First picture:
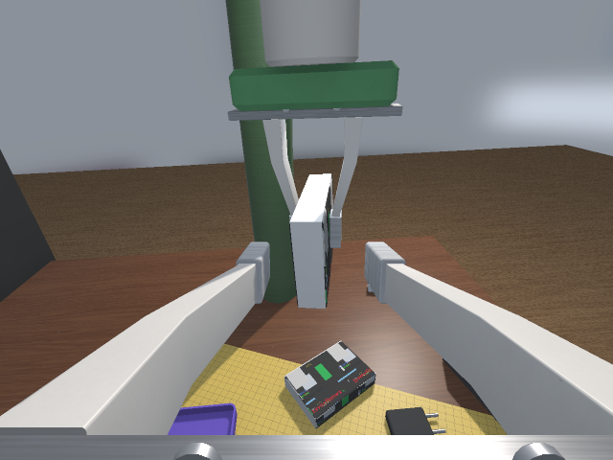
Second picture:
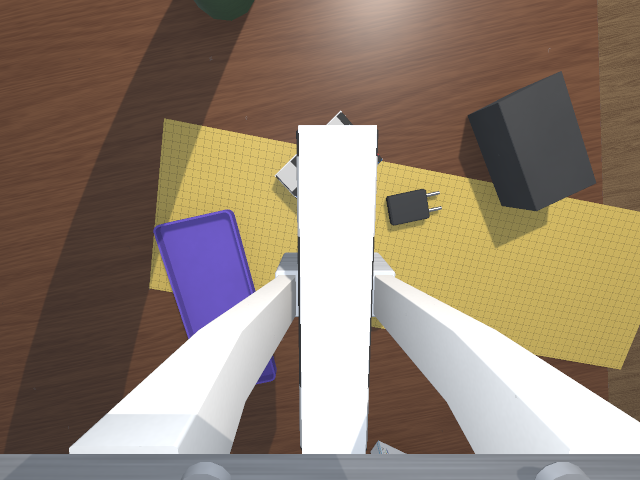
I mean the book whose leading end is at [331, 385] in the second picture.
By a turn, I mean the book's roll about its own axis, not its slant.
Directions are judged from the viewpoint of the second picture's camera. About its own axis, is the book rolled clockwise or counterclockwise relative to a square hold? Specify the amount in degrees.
clockwise, 1.6 degrees
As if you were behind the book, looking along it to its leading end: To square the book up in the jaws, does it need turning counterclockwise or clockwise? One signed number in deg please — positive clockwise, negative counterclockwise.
-1.6
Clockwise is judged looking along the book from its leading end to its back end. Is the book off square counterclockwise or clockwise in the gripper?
counterclockwise
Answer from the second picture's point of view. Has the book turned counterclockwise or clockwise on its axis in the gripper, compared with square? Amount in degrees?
clockwise, 1.6 degrees
